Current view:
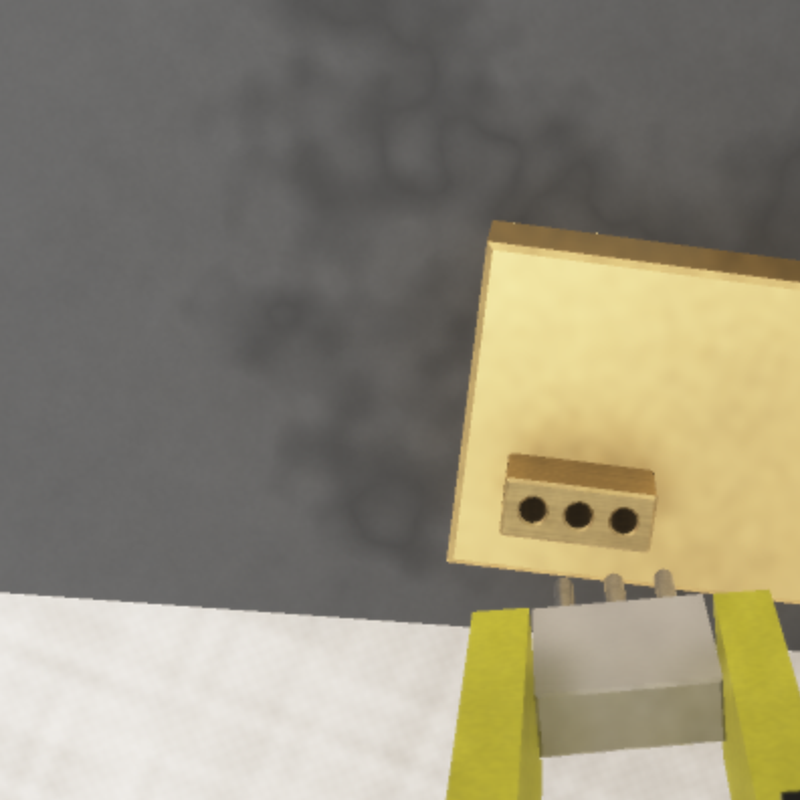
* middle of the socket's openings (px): (578, 516)
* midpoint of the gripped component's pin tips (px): (613, 582)
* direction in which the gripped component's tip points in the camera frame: [-0.07, -0.25, 0.97]
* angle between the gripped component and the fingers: 3 degrees
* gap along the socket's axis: 16.5 mm
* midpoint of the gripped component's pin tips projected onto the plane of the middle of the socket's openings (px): (610, 526)
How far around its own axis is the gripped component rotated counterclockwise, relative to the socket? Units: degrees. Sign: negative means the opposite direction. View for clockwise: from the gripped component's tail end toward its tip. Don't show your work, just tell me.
+12
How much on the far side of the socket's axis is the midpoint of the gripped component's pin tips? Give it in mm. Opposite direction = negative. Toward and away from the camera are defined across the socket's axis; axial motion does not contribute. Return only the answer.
+1.3
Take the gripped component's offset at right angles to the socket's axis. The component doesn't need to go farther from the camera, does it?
No, it doesn't.
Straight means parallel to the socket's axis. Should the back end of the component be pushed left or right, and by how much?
Left, 2°
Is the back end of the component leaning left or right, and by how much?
Right, 2°
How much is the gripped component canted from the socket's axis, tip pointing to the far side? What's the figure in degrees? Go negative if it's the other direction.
-3
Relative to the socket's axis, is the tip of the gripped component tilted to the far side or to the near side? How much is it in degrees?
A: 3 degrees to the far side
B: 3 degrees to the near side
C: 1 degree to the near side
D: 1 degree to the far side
B
